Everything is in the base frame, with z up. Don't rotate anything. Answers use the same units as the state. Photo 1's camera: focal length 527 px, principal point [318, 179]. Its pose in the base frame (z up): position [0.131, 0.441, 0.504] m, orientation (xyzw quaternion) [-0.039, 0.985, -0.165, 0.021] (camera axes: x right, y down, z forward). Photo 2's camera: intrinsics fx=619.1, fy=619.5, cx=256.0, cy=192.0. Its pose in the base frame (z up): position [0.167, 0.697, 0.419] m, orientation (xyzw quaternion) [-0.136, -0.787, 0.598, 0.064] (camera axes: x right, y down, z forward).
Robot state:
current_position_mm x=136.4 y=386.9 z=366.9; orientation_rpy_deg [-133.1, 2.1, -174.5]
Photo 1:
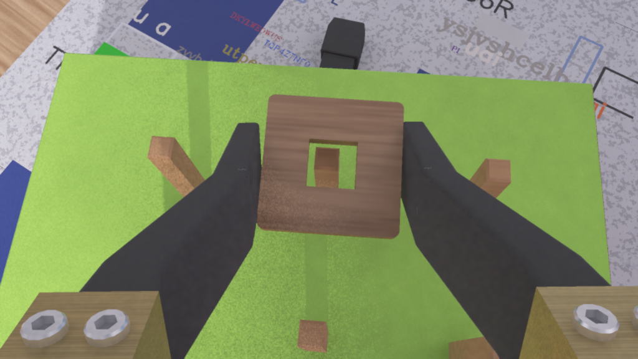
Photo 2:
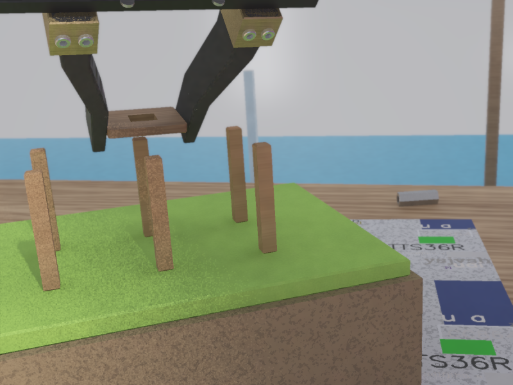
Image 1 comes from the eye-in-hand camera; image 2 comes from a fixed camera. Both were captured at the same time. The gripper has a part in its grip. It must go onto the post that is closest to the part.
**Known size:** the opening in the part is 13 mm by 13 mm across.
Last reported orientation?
[-133.1, 2.1, -174.5]
